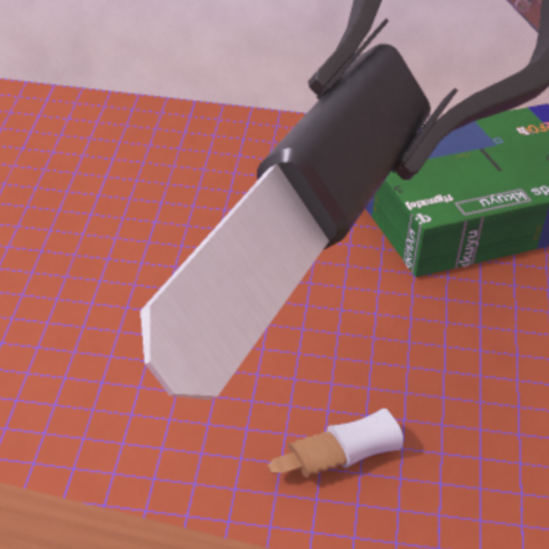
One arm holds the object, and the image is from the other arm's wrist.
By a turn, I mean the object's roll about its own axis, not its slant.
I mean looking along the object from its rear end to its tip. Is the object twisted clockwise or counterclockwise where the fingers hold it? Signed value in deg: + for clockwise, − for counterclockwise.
-14

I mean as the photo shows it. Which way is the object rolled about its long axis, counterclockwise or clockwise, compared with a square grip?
clockwise
